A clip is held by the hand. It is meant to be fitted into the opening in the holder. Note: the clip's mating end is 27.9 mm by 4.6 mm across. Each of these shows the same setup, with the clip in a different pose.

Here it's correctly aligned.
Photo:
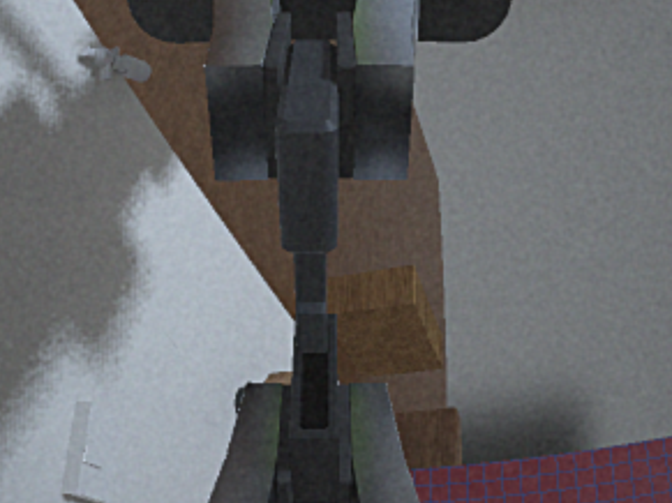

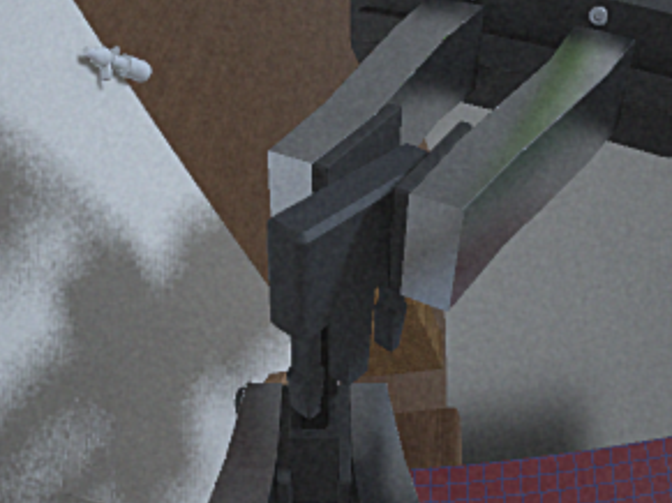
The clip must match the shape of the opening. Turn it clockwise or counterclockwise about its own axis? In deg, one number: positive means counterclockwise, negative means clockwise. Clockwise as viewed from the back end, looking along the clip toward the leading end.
43
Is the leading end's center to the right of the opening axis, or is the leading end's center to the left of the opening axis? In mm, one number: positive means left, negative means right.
-6.2
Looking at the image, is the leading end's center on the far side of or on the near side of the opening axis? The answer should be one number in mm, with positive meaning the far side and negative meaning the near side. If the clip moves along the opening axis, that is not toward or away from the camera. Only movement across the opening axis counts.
-3.4

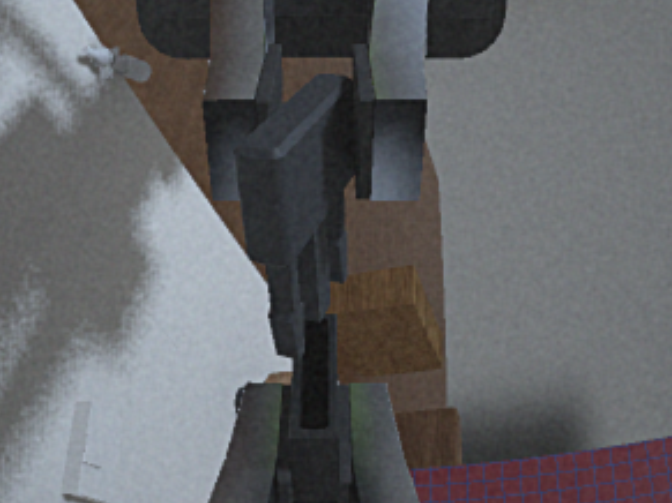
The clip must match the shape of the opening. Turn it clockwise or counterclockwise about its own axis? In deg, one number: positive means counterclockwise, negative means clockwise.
21
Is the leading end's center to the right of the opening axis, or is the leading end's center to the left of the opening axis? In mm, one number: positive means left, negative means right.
-0.1
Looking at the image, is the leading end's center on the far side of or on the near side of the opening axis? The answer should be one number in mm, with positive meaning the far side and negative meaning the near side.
5.4

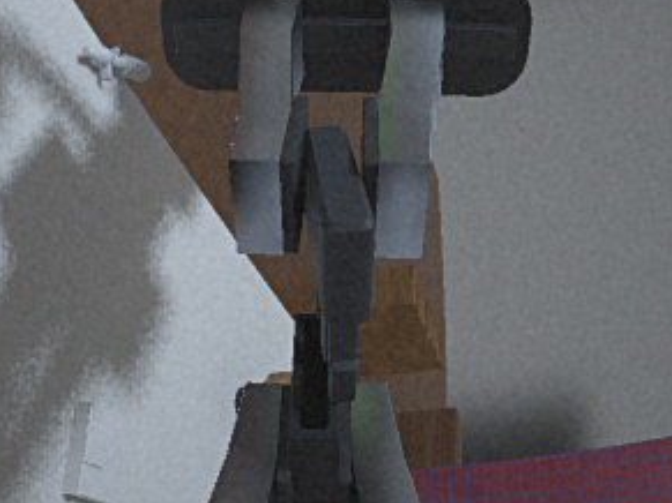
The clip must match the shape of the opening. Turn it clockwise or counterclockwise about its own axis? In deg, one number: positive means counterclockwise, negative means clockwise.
-7
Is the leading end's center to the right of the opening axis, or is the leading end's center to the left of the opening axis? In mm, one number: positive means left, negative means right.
-3.8
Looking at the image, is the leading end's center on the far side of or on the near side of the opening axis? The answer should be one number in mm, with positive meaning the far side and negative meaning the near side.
4.1

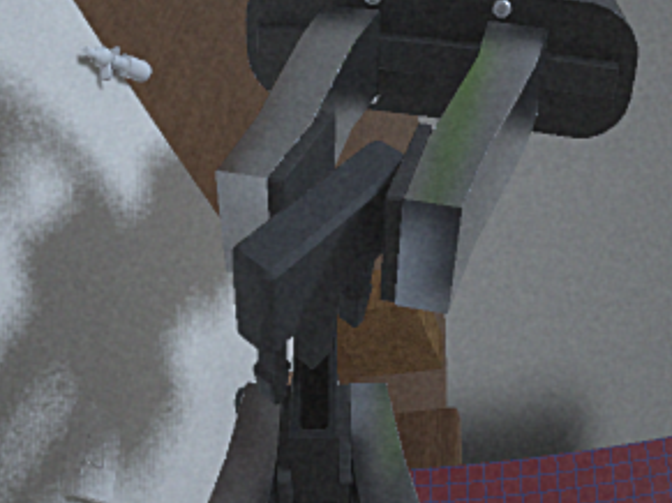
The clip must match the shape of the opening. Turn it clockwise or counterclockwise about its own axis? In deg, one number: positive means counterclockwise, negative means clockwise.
39
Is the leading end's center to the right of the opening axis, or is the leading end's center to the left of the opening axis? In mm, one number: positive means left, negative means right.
0.3
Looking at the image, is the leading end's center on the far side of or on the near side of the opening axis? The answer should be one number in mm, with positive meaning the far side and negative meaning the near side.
0.1

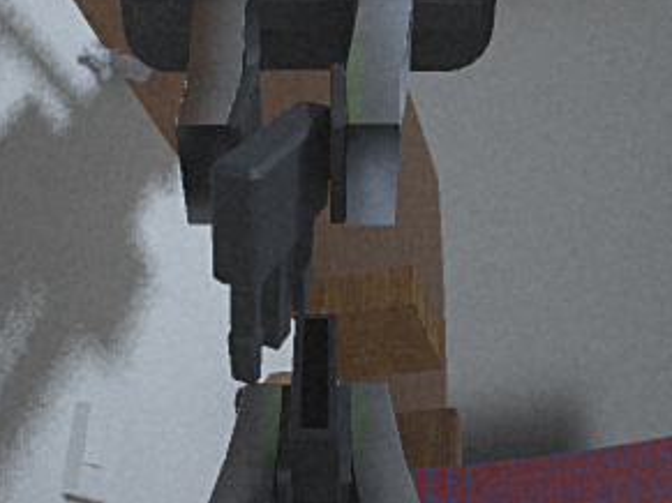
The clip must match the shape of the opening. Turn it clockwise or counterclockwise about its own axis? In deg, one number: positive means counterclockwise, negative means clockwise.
21
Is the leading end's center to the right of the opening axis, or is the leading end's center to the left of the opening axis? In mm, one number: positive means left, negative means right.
7.5
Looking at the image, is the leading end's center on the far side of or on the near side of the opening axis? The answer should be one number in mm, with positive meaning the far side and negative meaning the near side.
1.6

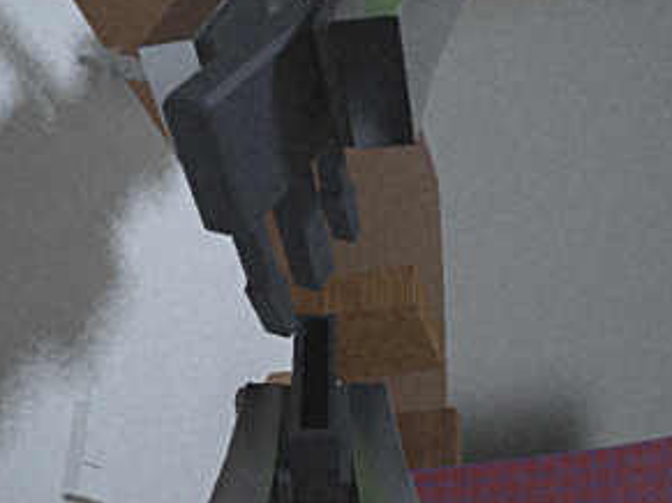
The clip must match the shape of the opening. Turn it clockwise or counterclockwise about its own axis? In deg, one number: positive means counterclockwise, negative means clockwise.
28
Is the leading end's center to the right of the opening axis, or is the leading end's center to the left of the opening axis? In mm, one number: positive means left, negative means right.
-0.5
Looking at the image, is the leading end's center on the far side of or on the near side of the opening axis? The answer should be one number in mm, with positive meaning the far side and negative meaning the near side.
-3.6
